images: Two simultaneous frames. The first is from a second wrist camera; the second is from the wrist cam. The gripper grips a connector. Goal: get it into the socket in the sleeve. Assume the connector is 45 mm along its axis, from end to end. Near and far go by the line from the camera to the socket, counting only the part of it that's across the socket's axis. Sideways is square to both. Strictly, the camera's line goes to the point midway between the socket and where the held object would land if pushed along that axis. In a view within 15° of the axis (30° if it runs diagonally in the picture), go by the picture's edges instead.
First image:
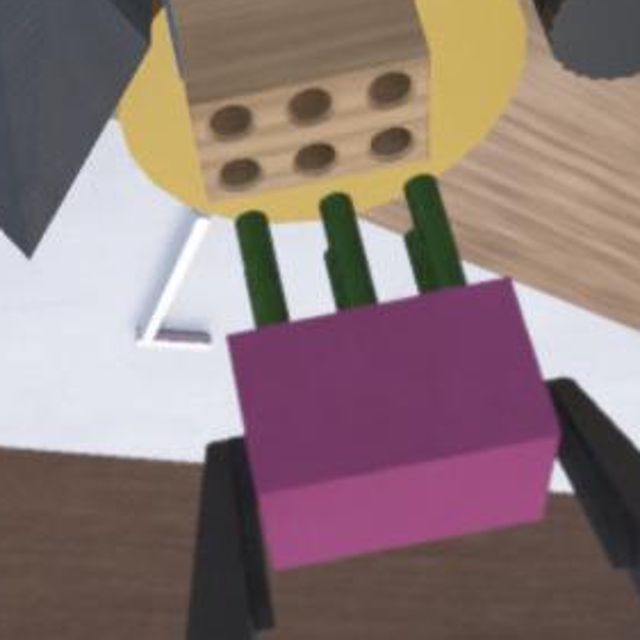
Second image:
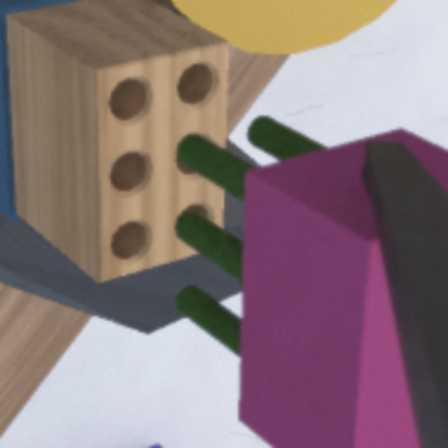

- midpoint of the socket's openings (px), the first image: x=313, y=134
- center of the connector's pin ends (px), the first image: x=336, y=228
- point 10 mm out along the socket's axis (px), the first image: x=325, y=184
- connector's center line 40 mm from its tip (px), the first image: x=398, y=472
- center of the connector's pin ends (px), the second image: x=223, y=216
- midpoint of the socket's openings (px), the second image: x=163, y=165
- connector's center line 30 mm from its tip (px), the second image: x=357, y=301
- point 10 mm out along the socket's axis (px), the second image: x=198, y=189
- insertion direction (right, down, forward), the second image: [-0.50, -0.44, 0.74]
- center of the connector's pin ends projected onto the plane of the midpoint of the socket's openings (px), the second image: x=152, y=167
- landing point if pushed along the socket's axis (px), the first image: x=313, y=125
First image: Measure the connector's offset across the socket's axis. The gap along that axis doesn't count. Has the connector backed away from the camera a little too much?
No
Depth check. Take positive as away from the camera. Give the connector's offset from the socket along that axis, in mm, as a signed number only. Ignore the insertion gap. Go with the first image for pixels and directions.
-2.0
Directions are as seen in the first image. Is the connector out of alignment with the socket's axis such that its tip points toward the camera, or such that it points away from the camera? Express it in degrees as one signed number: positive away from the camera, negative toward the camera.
-1
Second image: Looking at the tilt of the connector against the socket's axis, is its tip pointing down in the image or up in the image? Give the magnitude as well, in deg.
down, 1°
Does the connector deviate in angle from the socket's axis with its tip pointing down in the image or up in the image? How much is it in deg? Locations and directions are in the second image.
down, 1°
